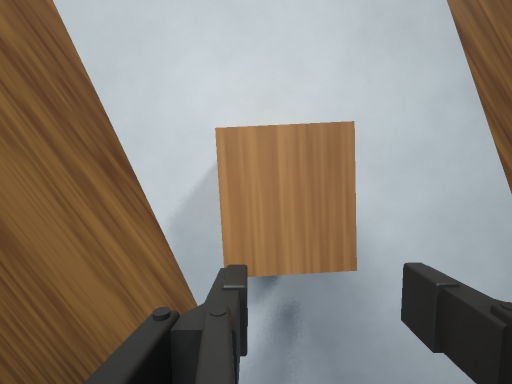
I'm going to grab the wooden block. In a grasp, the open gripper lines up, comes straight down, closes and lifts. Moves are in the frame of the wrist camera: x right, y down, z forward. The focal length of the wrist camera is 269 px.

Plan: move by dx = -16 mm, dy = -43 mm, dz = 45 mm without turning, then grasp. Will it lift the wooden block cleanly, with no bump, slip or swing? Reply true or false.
true

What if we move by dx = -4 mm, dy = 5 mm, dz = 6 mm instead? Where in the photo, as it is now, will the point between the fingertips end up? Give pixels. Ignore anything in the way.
(313, 298)

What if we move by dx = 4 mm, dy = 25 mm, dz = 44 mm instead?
(312, 308)

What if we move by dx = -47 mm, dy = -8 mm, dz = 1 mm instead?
(213, 272)
